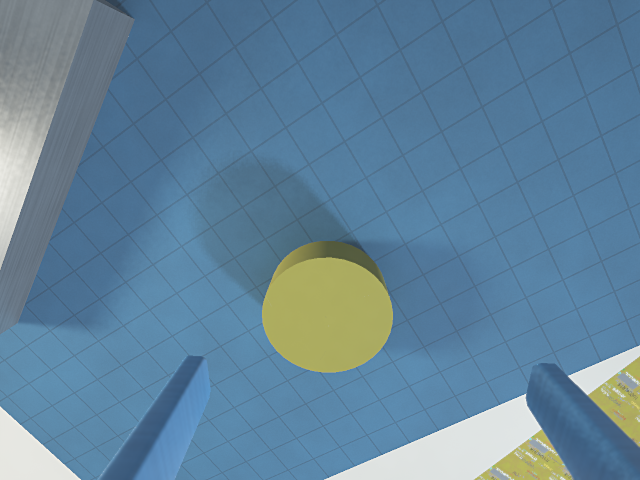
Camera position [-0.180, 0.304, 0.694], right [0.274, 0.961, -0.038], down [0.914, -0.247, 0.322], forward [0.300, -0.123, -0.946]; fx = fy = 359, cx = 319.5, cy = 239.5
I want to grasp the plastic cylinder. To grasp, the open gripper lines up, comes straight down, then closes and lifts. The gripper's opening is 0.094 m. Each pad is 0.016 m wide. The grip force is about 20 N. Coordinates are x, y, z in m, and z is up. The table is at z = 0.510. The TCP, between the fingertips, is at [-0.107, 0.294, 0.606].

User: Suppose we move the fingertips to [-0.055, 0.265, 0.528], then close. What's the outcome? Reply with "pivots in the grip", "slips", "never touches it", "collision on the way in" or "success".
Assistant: slips

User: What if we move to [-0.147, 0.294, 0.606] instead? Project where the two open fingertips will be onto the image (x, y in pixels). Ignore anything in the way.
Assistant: [153, 253] and [513, 257]

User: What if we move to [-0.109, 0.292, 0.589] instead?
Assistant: [217, 336] and [494, 341]
